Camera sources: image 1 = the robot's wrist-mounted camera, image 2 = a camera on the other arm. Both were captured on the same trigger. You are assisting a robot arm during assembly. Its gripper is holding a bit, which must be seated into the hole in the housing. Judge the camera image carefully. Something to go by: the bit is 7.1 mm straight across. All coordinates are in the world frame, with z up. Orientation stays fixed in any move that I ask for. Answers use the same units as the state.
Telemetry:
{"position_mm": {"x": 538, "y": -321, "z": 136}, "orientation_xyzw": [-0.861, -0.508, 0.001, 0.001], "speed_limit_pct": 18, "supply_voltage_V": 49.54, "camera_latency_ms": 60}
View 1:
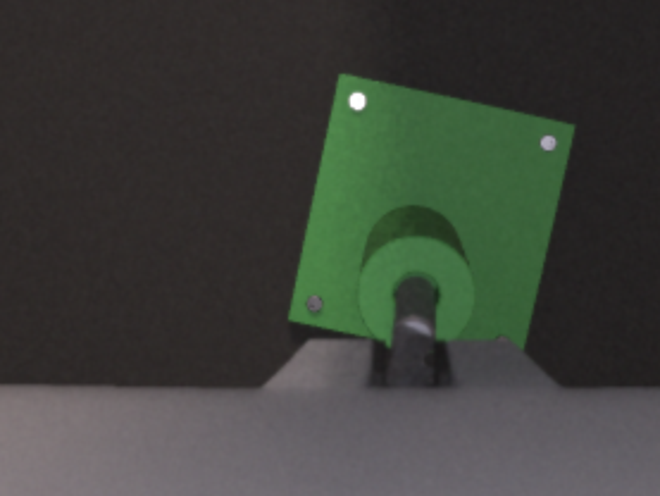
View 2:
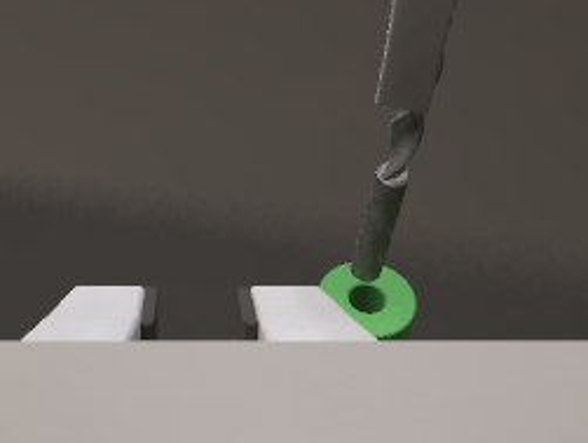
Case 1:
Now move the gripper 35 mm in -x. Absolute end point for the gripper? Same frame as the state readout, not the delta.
{"x": 503, "y": -321, "z": 136}

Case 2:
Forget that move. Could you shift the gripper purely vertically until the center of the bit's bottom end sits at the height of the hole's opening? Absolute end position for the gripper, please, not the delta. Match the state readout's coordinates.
{"x": 538, "y": -321, "z": 127}
